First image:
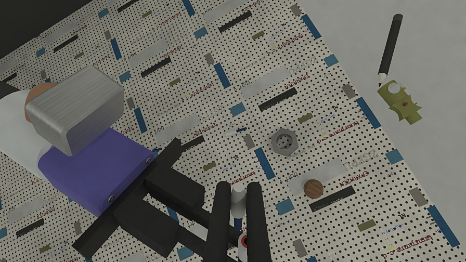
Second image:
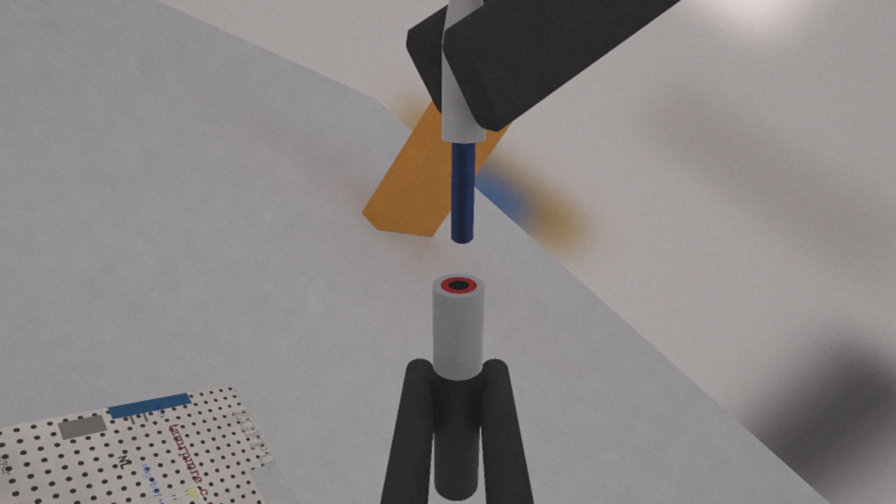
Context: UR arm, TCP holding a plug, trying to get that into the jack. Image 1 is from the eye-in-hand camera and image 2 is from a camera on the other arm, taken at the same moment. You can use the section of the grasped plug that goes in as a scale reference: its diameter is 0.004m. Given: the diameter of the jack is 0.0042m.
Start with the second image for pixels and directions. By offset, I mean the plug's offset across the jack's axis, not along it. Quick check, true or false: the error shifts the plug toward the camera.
True
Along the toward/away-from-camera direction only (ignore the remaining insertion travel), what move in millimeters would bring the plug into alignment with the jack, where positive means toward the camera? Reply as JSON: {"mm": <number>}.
{"mm": -6}
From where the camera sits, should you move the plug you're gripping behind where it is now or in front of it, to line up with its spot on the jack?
Behind
